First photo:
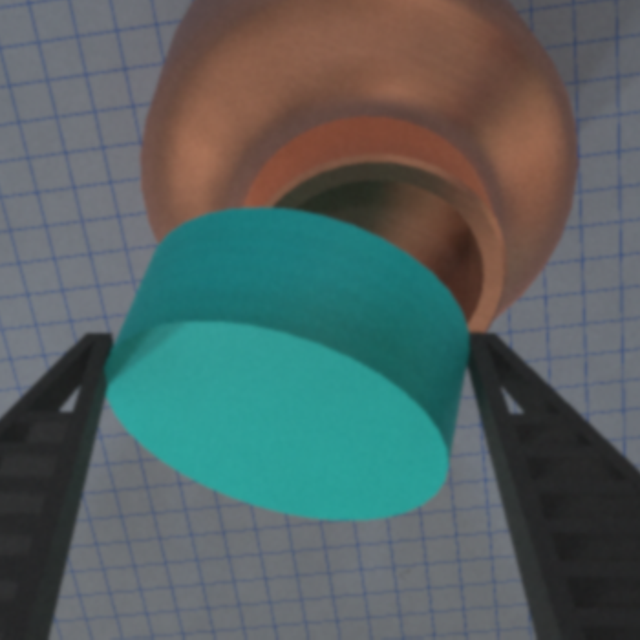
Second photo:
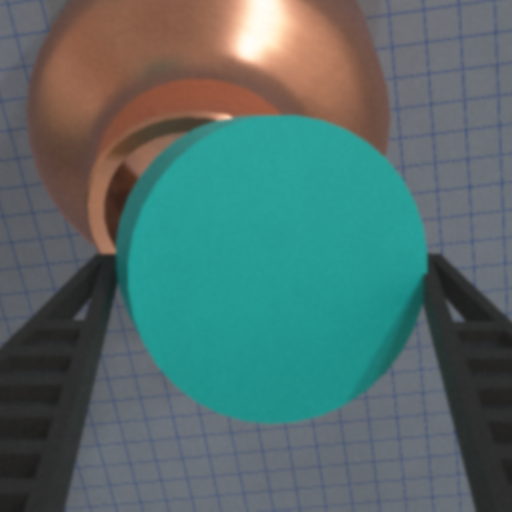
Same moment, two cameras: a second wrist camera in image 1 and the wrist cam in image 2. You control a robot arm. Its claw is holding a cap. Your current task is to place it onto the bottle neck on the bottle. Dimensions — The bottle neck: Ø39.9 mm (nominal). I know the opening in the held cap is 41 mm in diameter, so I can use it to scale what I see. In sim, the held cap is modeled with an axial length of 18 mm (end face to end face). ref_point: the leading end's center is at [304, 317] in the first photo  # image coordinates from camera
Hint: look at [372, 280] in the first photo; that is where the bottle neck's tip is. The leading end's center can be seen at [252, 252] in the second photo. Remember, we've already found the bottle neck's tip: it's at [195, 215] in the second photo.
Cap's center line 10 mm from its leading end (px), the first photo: [286, 377]
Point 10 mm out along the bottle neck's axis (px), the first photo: [377, 315]
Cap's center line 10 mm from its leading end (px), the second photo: [268, 261]
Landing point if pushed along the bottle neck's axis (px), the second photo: [253, 218]
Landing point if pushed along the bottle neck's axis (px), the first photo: [302, 277]
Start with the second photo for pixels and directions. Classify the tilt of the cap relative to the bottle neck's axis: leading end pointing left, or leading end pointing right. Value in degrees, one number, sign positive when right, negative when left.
-13
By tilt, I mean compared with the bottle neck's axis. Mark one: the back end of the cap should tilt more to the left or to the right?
left
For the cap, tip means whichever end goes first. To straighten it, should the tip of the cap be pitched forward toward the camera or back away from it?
The tip should be pitched forward toward the camera.
